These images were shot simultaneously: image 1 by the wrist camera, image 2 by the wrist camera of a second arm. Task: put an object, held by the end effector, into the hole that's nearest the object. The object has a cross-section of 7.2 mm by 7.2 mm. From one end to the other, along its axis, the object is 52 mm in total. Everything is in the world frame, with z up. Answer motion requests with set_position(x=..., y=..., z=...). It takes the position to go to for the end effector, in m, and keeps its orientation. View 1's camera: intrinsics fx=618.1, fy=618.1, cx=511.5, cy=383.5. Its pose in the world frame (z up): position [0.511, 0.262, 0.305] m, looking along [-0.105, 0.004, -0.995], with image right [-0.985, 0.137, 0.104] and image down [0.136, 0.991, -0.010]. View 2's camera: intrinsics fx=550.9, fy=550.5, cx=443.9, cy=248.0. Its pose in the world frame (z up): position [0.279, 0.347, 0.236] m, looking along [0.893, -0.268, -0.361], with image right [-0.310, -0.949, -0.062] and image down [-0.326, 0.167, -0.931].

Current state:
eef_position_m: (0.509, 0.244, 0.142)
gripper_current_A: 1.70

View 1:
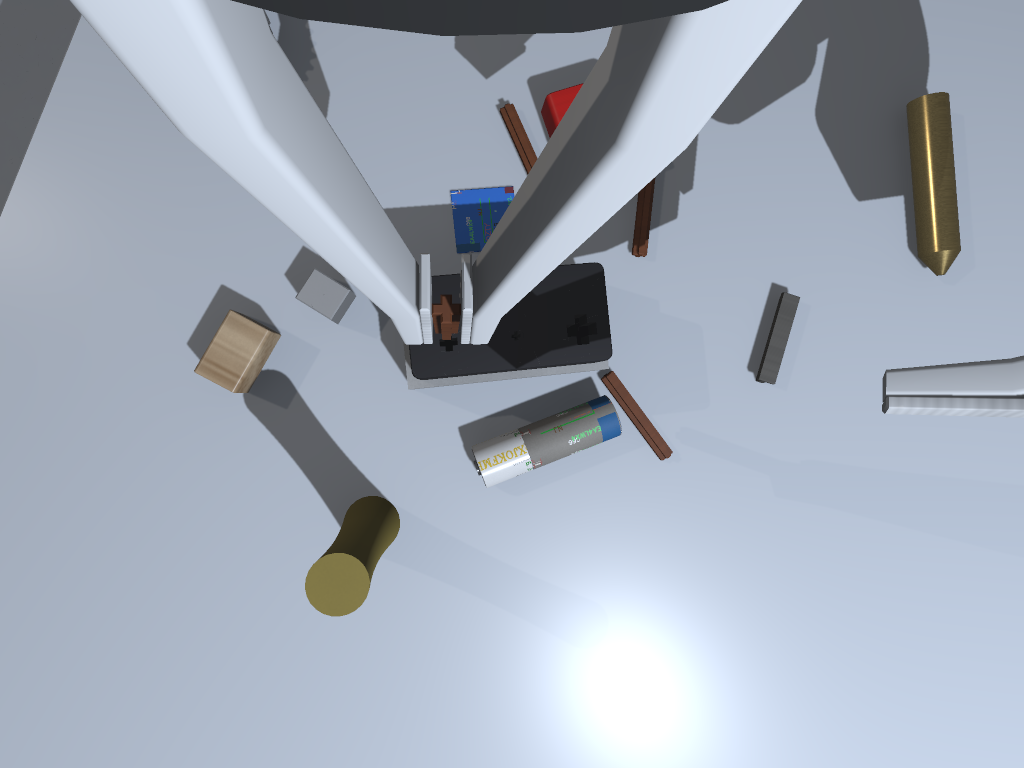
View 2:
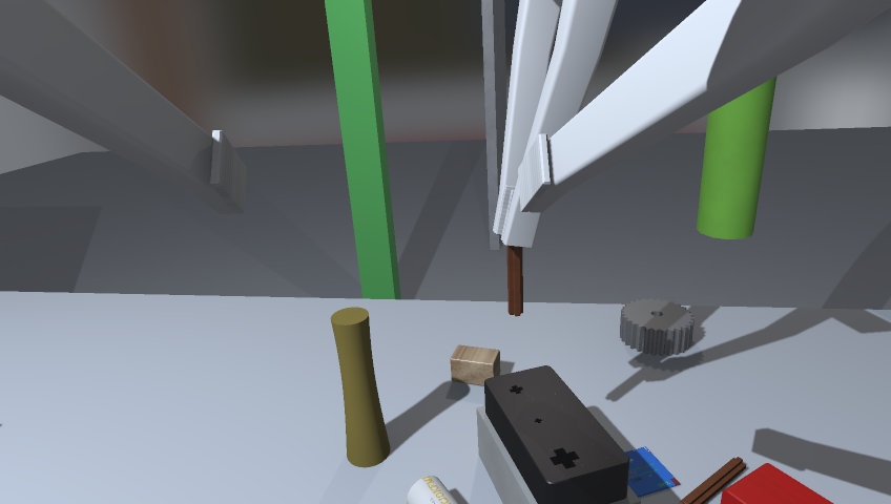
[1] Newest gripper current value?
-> 1.70 A
